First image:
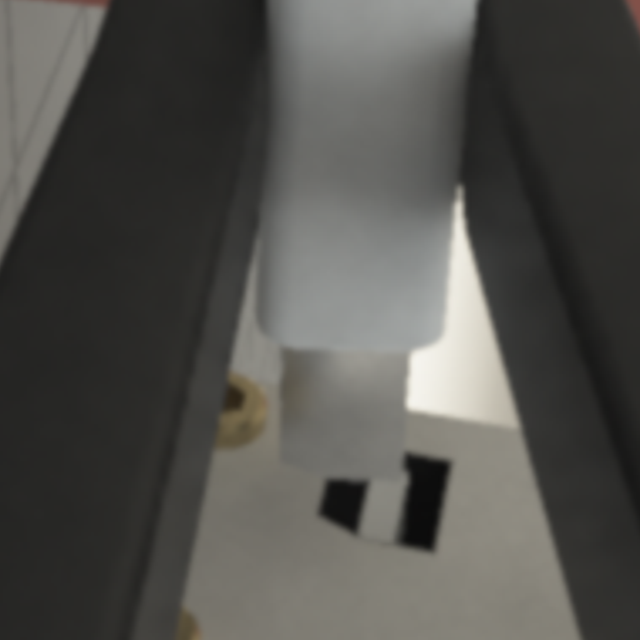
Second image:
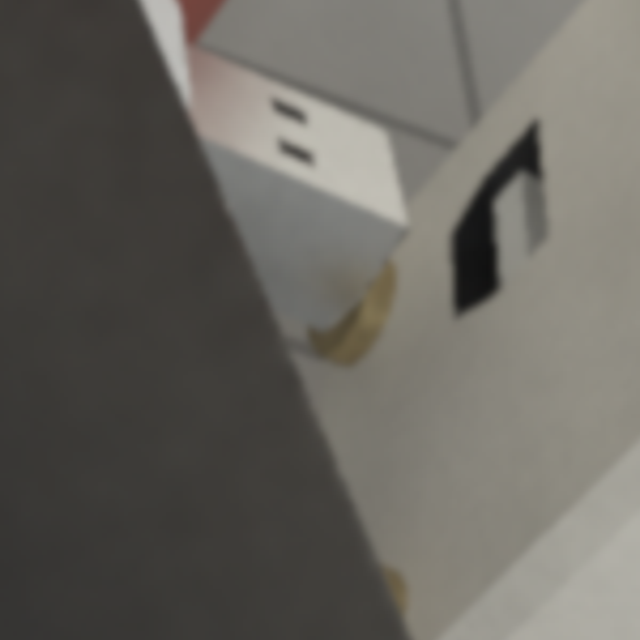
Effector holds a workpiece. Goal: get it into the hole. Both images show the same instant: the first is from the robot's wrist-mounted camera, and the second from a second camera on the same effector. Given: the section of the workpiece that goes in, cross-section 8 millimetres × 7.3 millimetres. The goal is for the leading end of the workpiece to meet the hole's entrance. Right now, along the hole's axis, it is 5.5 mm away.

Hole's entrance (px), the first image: [384, 494]
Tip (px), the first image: [338, 434]
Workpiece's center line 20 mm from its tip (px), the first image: [355, 175]
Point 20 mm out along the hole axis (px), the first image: [409, 245]
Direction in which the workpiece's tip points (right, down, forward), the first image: [0.00, 0.86, 0.52]
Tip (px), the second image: [360, 240]
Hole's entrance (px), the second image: [496, 226]
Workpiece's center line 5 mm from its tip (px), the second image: [266, 198]
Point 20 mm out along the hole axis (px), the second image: [118, 52]
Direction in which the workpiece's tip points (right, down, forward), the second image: [0.89, 0.40, 0.21]
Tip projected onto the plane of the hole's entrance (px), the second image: [461, 285]
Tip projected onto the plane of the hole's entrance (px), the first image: [333, 499]

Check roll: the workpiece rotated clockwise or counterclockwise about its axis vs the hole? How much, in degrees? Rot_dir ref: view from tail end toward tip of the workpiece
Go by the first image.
11.0° counterclockwise

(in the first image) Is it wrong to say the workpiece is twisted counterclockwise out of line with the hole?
No

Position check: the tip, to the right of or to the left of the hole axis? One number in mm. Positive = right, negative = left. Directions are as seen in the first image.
-3

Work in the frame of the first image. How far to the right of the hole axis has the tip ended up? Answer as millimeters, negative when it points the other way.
-3

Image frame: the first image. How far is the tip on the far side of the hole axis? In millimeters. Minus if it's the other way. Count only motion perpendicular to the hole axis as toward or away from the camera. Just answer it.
-1

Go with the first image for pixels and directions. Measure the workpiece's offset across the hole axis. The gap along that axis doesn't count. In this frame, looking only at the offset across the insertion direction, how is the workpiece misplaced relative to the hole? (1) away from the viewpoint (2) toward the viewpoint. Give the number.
2
